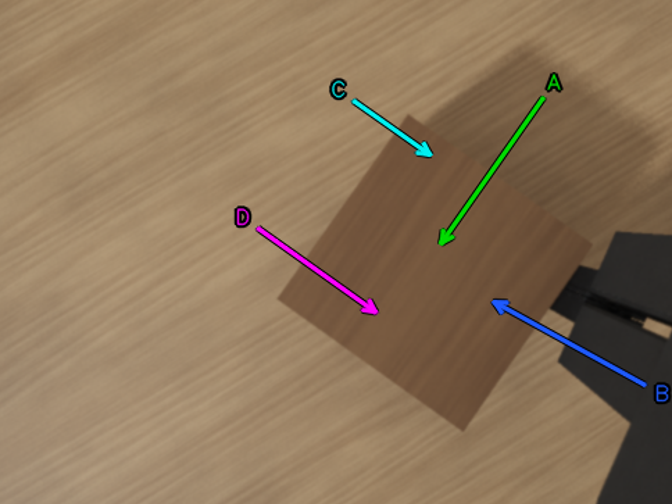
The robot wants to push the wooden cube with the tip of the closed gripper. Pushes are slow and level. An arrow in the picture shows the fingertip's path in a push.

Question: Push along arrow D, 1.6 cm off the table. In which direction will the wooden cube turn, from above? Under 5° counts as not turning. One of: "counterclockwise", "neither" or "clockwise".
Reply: counterclockwise
